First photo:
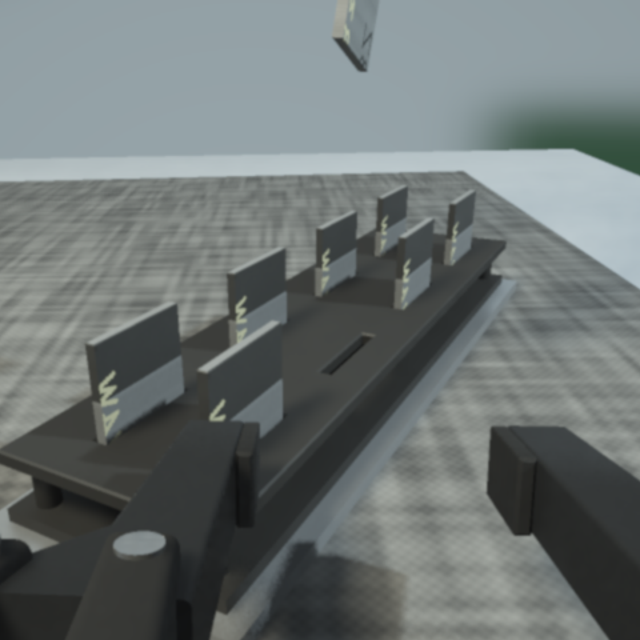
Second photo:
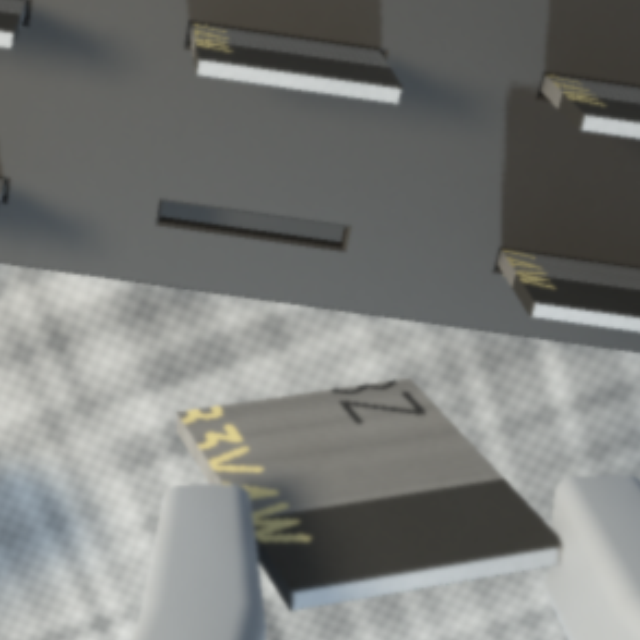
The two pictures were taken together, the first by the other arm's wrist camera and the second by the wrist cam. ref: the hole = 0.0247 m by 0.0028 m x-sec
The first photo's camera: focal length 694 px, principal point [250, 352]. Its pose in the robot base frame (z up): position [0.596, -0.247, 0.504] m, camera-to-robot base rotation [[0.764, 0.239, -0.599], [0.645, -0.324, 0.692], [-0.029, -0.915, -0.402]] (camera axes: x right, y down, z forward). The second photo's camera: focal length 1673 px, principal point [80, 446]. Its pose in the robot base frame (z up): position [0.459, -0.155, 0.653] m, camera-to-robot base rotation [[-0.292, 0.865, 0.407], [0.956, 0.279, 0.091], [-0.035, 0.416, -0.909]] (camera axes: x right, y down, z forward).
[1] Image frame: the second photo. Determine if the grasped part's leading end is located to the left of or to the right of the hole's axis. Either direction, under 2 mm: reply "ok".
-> ok
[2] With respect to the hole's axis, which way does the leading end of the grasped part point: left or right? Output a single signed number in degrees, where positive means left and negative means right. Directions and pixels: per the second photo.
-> +14
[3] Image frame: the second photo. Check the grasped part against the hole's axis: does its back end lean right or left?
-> right
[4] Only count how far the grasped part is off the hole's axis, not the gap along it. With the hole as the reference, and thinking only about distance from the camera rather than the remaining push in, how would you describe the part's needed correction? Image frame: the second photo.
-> Further from the camera
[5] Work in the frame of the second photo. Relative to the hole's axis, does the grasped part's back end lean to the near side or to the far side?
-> far side
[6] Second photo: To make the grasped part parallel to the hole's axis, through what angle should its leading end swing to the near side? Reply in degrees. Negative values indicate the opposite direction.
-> -8
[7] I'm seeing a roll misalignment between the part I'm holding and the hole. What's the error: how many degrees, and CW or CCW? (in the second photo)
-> 10° CCW
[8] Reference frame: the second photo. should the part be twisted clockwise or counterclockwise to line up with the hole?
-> clockwise
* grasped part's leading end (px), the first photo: [350, 56]
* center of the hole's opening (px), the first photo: [347, 352]
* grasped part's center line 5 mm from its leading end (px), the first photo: [355, 29]
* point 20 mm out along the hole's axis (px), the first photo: [350, 268]
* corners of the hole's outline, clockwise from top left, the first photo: [318, 371], [362, 333], [373, 335], [330, 373]
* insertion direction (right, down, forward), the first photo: [0.03, 0.92, 0.40]
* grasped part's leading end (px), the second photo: [293, 403]
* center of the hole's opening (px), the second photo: [253, 225]
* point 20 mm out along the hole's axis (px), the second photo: [263, 274]
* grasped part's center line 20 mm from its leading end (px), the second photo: [373, 504]
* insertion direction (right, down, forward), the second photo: [0.03, -0.42, 0.91]
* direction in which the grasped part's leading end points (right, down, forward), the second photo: [-0.24, -0.47, 0.85]
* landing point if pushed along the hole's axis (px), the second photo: [255, 216]
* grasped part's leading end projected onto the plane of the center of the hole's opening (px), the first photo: [342, 351]
